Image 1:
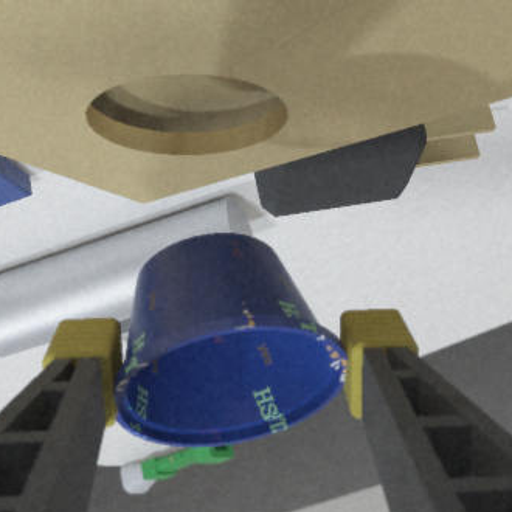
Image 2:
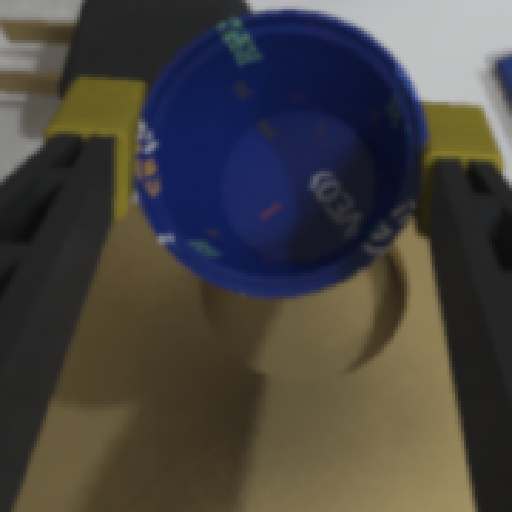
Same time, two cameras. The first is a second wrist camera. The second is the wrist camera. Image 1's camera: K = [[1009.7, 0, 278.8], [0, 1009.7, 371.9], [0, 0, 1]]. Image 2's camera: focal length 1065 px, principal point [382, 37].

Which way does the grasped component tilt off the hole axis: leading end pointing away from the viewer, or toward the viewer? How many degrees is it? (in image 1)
21 deg away
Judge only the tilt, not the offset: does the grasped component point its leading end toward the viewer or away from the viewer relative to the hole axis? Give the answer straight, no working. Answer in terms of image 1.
Away
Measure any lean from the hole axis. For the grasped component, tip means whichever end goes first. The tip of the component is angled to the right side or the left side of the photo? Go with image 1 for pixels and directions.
It is angled to the left side.
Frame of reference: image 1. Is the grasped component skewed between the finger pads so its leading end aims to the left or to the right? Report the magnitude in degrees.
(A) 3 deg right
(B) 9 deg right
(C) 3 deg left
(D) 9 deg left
D
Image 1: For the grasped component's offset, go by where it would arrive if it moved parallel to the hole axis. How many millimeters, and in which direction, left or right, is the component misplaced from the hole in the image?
2.7 mm, right
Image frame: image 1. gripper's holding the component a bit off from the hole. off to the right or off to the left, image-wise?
to the right
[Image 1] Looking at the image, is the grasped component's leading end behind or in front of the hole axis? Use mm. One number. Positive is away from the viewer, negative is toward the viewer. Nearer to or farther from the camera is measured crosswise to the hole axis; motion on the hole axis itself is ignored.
+0.2
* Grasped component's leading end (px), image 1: [208, 278]
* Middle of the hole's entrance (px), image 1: [187, 118]
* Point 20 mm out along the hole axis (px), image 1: [191, 233]
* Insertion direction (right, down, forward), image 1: [-0.04, -0.99, 0.15]
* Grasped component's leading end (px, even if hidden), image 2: [299, 185]
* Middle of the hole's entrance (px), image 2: [305, 281]
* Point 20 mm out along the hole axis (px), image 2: [313, 216]
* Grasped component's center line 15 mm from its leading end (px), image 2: [286, 159]
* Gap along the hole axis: 27.6 mm
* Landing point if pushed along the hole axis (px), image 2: [289, 279]
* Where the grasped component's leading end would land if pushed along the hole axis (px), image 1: [203, 118]
